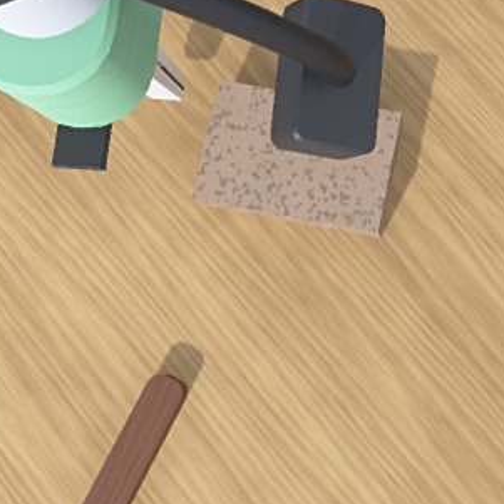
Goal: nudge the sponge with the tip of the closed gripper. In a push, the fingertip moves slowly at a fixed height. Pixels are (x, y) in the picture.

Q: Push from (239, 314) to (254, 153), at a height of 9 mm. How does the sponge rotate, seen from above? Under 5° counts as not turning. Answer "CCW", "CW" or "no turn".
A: CW
